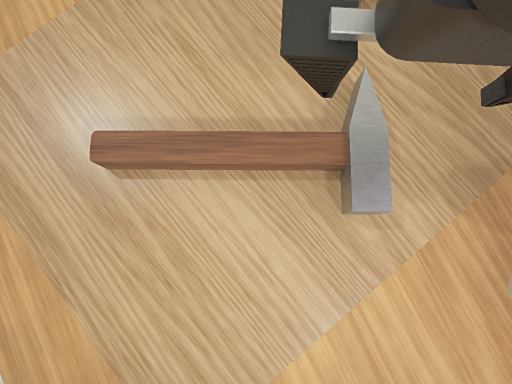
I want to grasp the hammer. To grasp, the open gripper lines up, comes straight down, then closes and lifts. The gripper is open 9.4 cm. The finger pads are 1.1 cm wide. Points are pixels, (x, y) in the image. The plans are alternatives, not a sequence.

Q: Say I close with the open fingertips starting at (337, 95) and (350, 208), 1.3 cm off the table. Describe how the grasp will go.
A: A finger hits the hammer on the way in.

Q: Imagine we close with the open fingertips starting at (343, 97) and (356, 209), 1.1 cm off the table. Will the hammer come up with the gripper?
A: No

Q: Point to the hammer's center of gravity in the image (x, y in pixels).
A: (348, 155)

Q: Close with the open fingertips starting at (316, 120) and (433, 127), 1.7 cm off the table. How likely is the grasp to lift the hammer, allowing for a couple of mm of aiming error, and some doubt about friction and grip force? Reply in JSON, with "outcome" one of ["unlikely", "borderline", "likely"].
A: {"outcome": "borderline"}

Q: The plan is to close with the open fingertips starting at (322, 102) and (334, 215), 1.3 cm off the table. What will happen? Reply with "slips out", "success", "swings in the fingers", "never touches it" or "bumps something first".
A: success
